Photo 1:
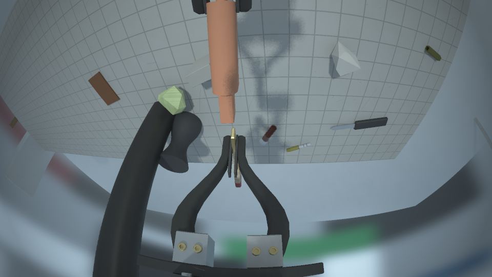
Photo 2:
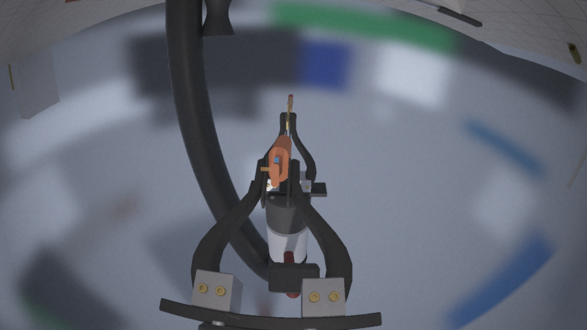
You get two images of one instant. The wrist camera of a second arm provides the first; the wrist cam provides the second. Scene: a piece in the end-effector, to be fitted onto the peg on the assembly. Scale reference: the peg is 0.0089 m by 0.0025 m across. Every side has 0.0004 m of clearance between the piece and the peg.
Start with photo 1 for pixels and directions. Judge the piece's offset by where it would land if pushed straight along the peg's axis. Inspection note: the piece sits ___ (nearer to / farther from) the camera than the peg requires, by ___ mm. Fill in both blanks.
Nearer to, 7.1 mm
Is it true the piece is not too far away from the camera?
Yes
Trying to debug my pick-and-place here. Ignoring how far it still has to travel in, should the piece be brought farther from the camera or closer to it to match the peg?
Farther
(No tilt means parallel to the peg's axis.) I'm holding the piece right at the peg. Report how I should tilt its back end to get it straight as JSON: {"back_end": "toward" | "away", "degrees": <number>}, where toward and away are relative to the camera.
{"back_end": "toward", "degrees": 18}
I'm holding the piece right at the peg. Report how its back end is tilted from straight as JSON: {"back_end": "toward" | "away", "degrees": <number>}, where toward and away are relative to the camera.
{"back_end": "away", "degrees": 18}
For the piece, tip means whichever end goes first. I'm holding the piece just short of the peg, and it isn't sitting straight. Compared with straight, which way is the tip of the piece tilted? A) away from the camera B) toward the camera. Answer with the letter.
B
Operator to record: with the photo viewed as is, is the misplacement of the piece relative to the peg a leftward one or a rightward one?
Leftward
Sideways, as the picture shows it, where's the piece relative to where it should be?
Too far left
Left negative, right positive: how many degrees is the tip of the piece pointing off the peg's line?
-2°
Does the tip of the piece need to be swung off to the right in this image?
Yes.
